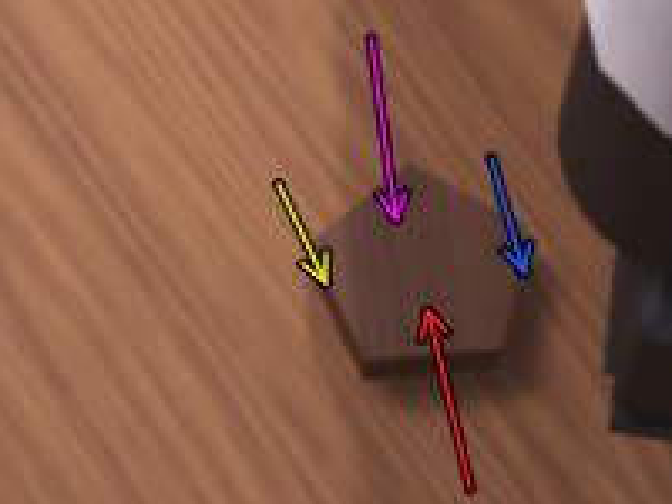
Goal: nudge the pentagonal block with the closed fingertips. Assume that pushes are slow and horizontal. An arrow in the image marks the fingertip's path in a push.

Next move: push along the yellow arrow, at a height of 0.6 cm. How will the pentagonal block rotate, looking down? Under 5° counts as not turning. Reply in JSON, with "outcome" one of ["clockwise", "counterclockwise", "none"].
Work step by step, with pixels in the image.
The push goes from (278, 183) to (325, 282).
In the image, it goes mostly down.
The center of mass is at (420, 278).
The push's line passes left of the center of mass.
Pushing down, left of the center of mass, turns it counterclockwise.
Answer: {"outcome": "counterclockwise"}
